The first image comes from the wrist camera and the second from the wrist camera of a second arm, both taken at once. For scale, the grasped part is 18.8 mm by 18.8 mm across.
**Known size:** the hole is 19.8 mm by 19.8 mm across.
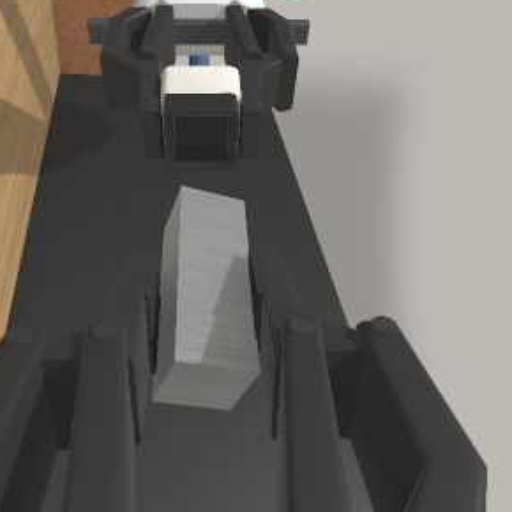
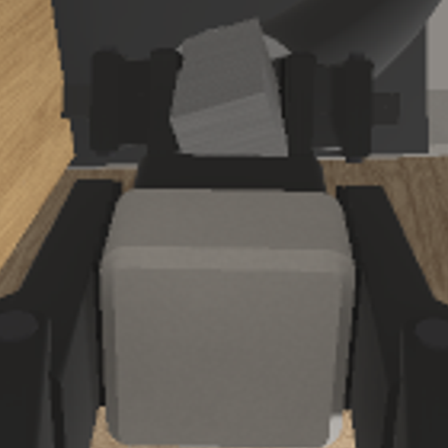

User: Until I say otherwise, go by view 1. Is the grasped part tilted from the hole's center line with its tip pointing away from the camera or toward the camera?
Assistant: away
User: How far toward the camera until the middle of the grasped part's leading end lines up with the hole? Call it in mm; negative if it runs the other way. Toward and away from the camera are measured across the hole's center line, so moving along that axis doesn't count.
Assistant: -5.7
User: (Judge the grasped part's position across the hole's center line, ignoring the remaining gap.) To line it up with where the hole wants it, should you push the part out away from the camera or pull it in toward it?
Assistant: Push out
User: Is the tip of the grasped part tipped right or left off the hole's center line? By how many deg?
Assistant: 0°
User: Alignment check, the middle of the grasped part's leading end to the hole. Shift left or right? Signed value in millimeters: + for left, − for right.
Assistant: 0.1
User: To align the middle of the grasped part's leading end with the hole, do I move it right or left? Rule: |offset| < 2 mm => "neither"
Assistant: neither
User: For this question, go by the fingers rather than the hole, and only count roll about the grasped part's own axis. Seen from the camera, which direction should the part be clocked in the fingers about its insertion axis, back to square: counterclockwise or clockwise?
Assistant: counterclockwise
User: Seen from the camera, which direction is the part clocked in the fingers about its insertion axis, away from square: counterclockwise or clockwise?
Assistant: clockwise
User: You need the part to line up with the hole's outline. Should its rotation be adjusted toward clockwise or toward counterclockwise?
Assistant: It should be adjusted toward counterclockwise.
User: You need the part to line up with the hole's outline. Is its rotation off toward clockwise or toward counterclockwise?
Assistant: It's off toward clockwise.
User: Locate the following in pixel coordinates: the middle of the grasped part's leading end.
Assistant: [203, 215]
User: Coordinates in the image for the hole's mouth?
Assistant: [201, 142]
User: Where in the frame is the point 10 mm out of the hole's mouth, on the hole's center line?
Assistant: [201, 160]
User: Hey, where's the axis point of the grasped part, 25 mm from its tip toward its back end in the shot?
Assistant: [203, 282]
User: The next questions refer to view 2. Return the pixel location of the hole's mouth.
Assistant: [229, 235]
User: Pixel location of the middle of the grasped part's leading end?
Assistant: [231, 149]
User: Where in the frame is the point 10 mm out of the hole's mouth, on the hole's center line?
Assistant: [229, 203]
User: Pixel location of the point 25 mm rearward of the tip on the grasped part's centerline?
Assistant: [231, 104]
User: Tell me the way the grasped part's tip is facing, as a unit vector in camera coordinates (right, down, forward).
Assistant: [0.02, 0.37, -0.93]
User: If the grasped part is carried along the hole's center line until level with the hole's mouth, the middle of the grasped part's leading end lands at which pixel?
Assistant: [228, 268]
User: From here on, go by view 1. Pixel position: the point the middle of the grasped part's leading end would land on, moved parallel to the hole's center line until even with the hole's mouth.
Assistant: [201, 129]
